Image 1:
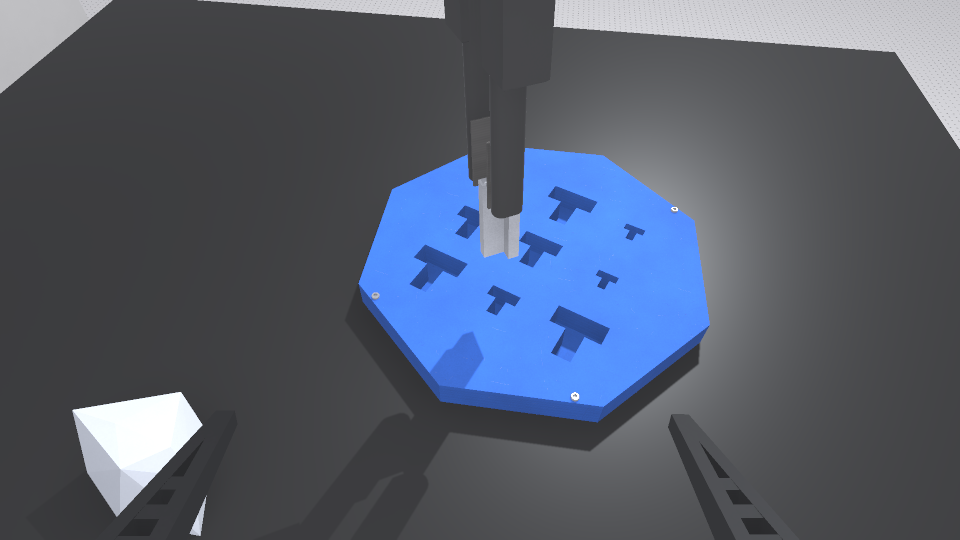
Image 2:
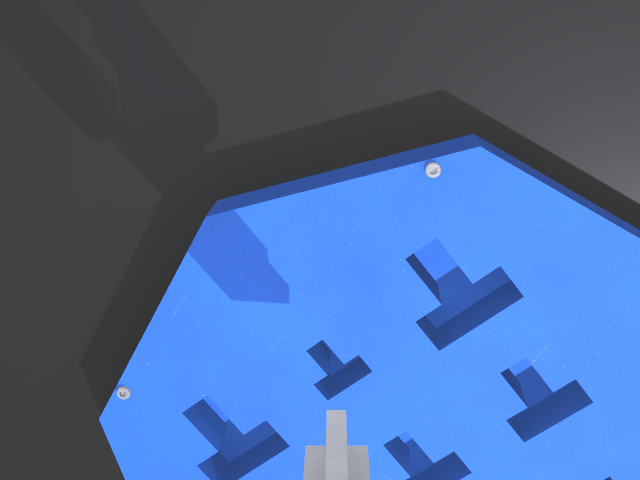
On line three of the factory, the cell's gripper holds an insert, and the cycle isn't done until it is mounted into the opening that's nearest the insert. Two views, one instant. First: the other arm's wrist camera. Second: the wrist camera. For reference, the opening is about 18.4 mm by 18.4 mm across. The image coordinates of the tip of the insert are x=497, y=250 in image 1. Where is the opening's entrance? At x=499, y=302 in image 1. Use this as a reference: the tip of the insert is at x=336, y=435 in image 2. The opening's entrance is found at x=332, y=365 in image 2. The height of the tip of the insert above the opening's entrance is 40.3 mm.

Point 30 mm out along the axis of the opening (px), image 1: x=501, y=268
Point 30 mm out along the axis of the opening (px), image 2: x=325, y=418
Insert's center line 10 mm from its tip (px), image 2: x=336, y=457
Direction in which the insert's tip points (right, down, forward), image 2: [0.02, -0.32, 0.95]
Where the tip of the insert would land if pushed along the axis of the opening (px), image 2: x=344, y=362
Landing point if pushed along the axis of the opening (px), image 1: x=494, y=297
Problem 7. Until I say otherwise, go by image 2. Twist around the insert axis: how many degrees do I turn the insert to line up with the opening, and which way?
37.8°, counterclockwise
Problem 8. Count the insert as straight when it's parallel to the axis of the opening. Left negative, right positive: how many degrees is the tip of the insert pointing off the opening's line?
-3.5°
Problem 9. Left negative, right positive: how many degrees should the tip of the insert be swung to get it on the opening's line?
3.5°
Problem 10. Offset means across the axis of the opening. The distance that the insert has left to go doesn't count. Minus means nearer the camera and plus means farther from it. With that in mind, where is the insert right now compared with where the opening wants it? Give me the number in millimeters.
-2 mm
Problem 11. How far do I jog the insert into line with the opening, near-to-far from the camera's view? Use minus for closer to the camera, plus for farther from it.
+2 mm
